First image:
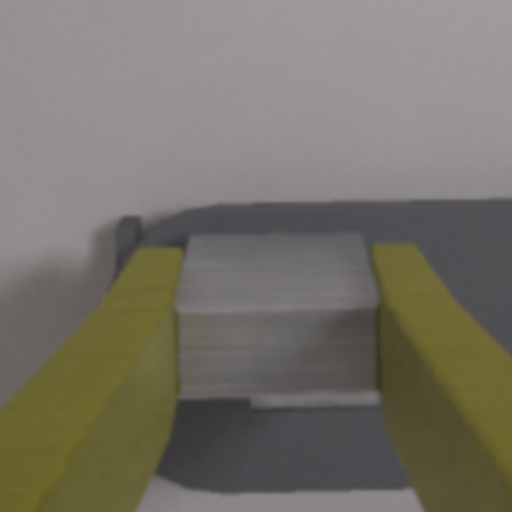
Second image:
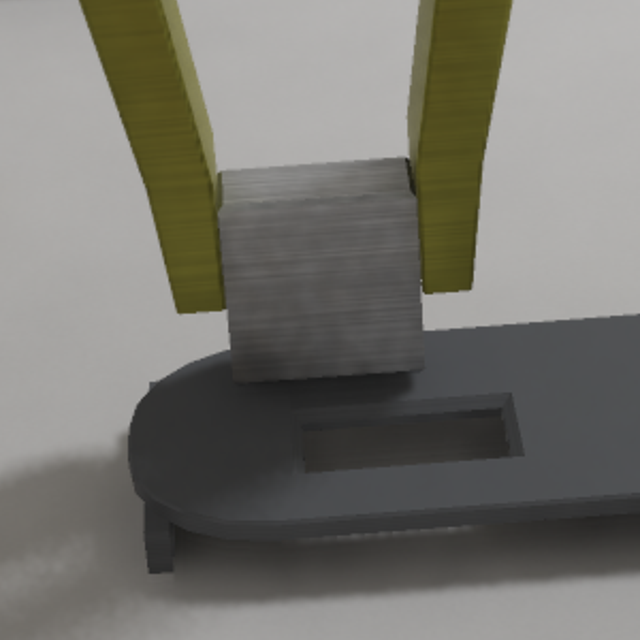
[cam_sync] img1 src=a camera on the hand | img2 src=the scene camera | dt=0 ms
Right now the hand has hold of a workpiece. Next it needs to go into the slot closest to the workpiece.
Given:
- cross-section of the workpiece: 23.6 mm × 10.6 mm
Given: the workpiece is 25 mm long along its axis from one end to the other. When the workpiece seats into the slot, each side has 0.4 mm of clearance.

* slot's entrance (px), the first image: (336, 374)
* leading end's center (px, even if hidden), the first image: (275, 270)
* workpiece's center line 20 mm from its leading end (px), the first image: (277, 333)
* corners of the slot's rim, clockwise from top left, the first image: (249, 336), (421, 332), (422, 413), (250, 417)
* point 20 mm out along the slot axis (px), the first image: (347, 455)
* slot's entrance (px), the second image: (404, 432)
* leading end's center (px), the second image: (327, 359)
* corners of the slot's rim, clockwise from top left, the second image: (301, 414), (501, 399), (511, 450), (304, 466)
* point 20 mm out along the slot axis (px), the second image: (395, 287)
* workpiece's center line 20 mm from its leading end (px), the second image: (317, 217)
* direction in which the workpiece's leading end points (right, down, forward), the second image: [0.08, 0.89, 0.45]
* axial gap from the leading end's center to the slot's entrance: 1.7 mm
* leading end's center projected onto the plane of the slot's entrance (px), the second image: (328, 370)
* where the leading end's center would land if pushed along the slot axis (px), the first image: (275, 265)
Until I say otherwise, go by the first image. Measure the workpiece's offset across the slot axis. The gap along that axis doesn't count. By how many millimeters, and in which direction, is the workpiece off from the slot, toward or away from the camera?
16.1 mm toward the camera
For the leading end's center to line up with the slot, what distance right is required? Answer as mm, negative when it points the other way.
7.3
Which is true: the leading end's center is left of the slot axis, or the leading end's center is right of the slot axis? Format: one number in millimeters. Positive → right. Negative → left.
-7.3
